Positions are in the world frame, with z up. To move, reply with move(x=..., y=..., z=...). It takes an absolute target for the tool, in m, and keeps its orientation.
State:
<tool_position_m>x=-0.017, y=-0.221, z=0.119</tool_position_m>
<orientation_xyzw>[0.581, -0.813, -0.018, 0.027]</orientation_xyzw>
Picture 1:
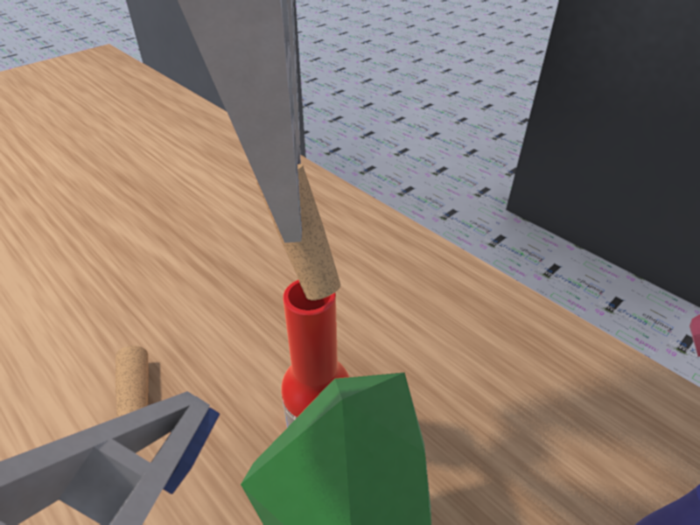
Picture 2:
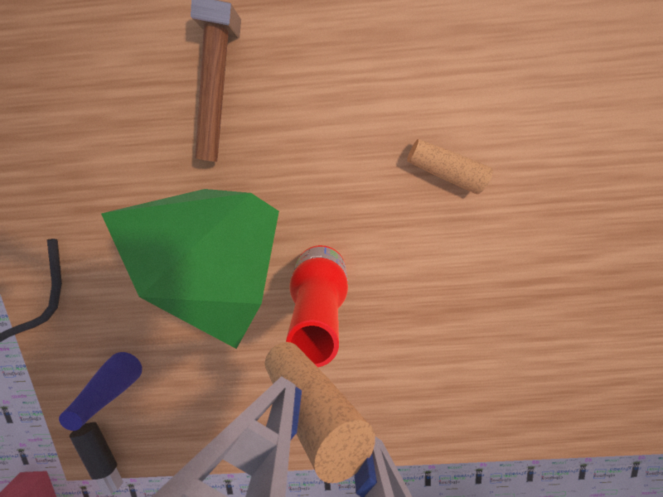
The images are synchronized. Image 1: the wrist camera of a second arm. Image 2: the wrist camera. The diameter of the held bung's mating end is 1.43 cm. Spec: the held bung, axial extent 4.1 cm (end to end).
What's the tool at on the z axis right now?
0.119

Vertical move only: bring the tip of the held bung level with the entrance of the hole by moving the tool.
move(x=-0.017, y=-0.221, z=0.110)

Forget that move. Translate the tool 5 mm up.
move(x=-0.017, y=-0.221, z=0.124)
